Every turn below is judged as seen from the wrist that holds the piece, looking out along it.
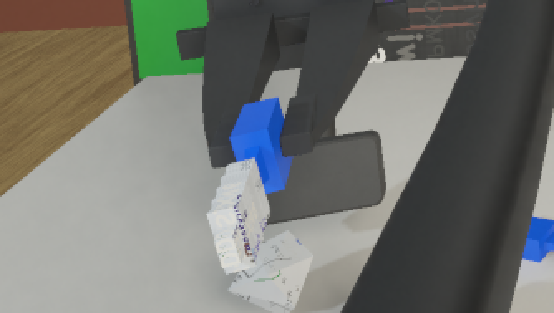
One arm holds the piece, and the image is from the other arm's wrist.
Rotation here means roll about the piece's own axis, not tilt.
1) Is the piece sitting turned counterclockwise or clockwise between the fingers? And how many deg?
6° clockwise
